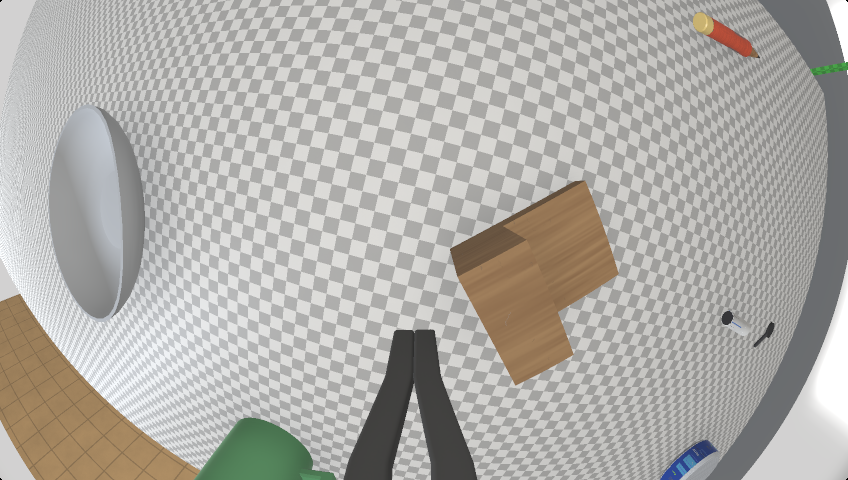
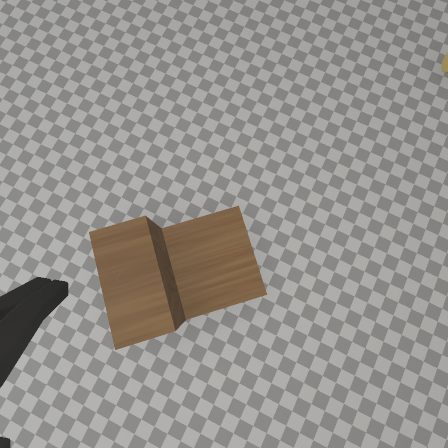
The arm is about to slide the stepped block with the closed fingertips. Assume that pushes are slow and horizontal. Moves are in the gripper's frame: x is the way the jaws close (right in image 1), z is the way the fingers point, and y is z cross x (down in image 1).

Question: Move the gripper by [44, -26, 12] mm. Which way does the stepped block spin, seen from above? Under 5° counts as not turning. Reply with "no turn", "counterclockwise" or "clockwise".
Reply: clockwise

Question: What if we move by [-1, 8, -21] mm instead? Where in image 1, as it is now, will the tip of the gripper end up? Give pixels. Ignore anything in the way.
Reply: [412, 384]
